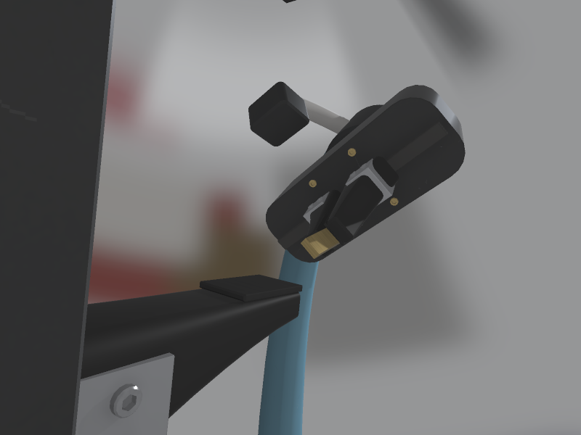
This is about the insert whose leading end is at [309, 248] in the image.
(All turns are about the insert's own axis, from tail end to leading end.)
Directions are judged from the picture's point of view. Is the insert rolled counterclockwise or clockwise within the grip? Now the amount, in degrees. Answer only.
counterclockwise, 9°

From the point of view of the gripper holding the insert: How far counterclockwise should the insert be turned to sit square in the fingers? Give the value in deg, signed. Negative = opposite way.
9
